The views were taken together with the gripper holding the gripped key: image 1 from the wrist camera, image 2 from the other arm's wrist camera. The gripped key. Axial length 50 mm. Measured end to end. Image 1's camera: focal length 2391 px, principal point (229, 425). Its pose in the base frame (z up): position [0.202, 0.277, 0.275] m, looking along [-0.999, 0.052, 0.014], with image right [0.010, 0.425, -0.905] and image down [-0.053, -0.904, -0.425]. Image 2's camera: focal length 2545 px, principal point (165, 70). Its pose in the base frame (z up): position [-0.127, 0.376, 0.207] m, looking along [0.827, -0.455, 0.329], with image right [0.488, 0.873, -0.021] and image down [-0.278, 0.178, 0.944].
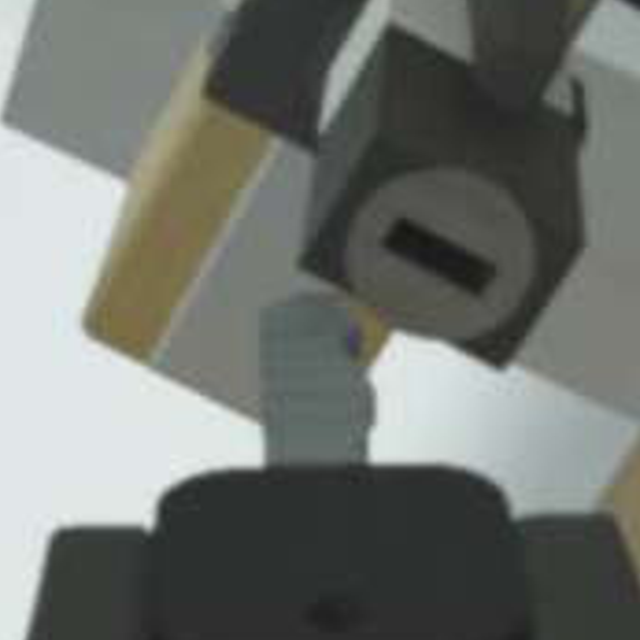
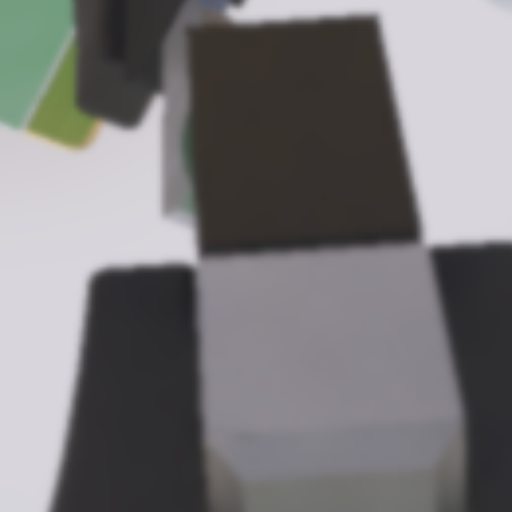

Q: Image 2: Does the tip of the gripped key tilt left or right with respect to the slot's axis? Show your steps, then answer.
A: Tip at (202, 202)
20 mm back along its center line: (201, 56)
If it were straight, that would be at (195, 77)
The difference has a component of 7.7 px right
At about 12.84 px/mm, that's 7.7 / 12.84 = 0.6 mm
Its back end leans asin(0.6 / 20) = 2° that way, so its tip points left
=> Left
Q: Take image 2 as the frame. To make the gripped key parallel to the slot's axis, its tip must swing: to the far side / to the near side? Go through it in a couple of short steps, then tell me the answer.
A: Tip at (202, 202)
20 mm back along its center line: (201, 56)
If it were straight, that would be at (195, 77)
The difference has a component of 21.2 px to the near side
At about 11.52 px/mm, that's 21.2 / 11.52 = 1.8 mm
Its back end leans asin(1.8 / 20) = 5° that way, so its tip points to the far side
=> Near side
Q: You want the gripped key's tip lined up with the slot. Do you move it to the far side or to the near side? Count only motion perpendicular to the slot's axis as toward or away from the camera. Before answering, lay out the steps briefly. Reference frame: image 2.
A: Image 2: tip at (202, 202), slot at (289, 144)
Image 1: tip at (314, 308), slot at (440, 256)
Let g be the gap along the axis, d the offset away from image 2's camera, and s the offset to the right in image 2
s ≈ -6.3 mm
In image 2 it looks -3.4 mm out along the axis: 0.47 g - 0.88 d - 0.03 s = -3.4
In image 1 it looks -9.4 mm across the axis (right is positive): -0.88 d + 0.48 s = -9.4
Solving: g = 5.9 mm, d = 7.2 mm
=> Near side
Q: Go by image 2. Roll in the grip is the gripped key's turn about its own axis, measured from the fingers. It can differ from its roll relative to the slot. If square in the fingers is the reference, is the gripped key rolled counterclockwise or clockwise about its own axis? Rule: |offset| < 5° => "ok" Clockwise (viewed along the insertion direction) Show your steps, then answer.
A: Across its tip, its midline runs from (185, 196) to (219, 209)
Square in the fingers, that would run from (185, 196) to (219, 209)
So it's rolled about 0°
=> ok
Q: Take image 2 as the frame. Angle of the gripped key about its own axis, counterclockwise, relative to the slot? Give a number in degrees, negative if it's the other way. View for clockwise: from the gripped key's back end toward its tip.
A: 29
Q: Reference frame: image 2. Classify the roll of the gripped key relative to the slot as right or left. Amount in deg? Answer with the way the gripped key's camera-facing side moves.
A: 29° right
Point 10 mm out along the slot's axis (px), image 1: (438, 309)
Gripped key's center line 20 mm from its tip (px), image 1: (324, 432)
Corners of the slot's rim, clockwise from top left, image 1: (399, 213), (501, 267), (480, 299), (379, 246)
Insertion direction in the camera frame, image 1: [0.09, -0.46, 0.89]
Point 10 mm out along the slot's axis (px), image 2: (281, 78)
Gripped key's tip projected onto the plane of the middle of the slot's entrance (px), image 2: (204, 244)
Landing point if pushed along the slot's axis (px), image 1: (319, 277)
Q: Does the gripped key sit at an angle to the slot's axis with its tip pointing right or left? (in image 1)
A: Left
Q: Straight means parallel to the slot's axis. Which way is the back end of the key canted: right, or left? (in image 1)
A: It's canted right.
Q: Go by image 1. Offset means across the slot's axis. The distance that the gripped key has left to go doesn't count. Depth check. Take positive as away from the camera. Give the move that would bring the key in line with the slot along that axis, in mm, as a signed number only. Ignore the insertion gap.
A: -2.7
